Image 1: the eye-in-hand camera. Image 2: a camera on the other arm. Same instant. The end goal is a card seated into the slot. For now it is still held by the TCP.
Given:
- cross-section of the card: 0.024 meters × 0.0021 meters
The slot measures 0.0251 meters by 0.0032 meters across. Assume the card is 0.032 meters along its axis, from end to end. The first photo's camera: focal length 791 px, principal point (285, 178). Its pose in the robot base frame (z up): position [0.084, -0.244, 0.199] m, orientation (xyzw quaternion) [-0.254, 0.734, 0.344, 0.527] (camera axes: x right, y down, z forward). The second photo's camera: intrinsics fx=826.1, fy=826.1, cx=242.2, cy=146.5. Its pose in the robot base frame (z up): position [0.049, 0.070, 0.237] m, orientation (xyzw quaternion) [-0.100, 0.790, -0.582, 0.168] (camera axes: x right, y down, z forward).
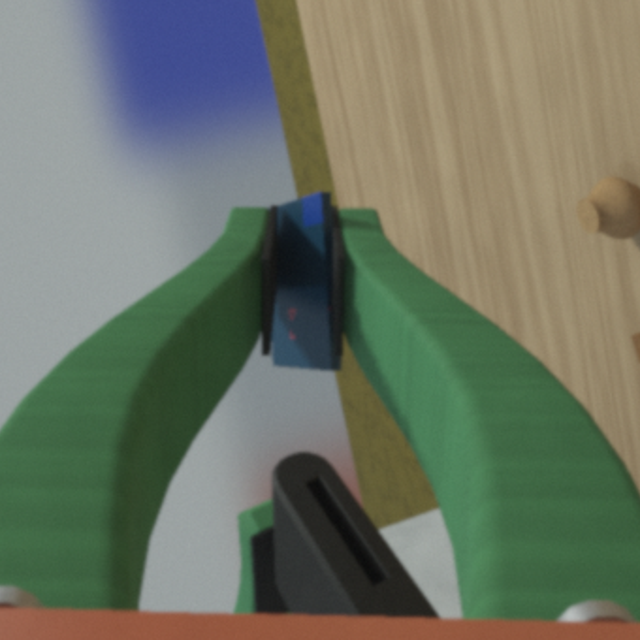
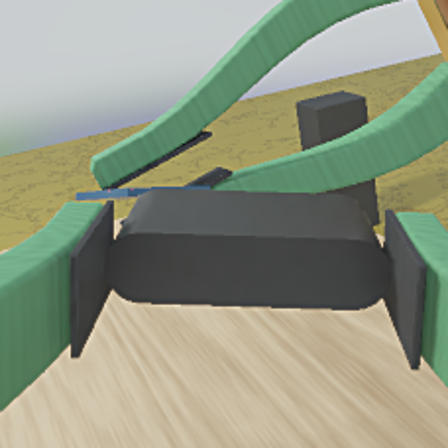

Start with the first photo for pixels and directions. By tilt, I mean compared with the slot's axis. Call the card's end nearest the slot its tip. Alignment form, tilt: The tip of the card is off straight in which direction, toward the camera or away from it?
The tip is off straight by 39° toward the camera.
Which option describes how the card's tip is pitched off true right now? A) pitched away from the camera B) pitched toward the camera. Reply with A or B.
B
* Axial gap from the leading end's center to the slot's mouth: 27.7 mm
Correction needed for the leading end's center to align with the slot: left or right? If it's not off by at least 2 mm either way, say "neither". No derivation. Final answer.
Right
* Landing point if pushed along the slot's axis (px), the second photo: (158, 221)
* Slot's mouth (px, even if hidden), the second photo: (227, 223)
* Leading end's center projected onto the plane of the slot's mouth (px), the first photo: (306, 469)
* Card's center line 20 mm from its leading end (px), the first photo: (299, 262)
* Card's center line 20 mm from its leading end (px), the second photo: (134, 194)
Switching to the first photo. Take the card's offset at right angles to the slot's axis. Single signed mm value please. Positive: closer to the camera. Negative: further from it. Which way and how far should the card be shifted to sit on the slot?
13.4
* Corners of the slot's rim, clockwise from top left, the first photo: (305, 482), (319, 476), (388, 577), (373, 584)
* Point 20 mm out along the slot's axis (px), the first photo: (346, 453)
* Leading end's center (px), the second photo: (170, 190)
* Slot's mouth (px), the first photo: (344, 527)
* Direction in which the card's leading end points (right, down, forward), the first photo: [0.05, 0.99, -0.16]
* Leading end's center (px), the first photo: (305, 368)
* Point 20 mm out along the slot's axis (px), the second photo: (230, 200)
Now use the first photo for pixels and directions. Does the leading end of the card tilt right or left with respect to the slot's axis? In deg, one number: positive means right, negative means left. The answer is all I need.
4
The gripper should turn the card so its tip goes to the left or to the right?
So the tip goes to the left.
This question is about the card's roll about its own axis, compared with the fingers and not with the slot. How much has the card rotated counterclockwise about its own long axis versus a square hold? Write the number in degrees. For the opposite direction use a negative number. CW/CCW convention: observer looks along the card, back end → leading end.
28
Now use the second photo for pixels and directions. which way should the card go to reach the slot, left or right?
right
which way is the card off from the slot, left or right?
left
